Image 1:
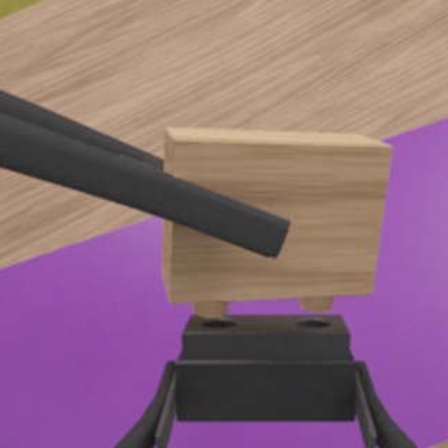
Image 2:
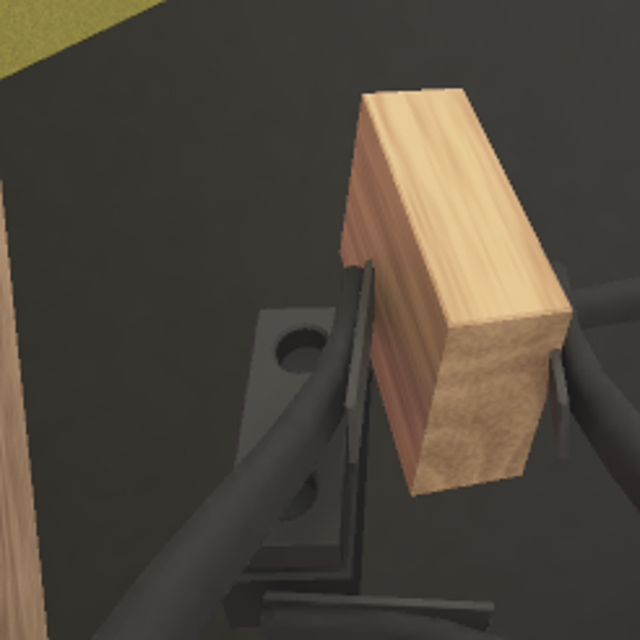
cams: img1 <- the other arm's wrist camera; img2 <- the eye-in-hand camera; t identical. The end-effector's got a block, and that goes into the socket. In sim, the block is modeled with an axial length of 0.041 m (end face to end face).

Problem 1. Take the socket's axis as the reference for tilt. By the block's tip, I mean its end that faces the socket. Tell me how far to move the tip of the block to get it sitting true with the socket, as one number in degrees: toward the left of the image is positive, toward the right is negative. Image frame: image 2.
-11°
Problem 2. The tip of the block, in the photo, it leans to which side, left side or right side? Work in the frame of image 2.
left
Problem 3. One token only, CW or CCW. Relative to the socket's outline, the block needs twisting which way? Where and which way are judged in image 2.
CW
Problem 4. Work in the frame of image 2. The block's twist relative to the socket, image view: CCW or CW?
CCW
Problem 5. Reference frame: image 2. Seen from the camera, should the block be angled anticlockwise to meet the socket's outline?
No
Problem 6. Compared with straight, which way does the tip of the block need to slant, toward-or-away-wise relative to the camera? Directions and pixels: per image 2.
Away from the camera
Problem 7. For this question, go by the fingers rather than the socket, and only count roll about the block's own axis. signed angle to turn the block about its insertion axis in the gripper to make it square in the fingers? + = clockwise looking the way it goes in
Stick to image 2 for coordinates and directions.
+16°
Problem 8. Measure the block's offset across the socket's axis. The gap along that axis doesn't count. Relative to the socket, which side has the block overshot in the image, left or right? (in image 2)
Right
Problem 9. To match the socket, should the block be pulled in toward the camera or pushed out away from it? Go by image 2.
Pushed out
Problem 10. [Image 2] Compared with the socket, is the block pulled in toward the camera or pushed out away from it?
Pulled in
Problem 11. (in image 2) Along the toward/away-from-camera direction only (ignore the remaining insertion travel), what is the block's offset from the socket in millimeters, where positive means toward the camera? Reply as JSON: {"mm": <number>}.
{"mm": 3.7}
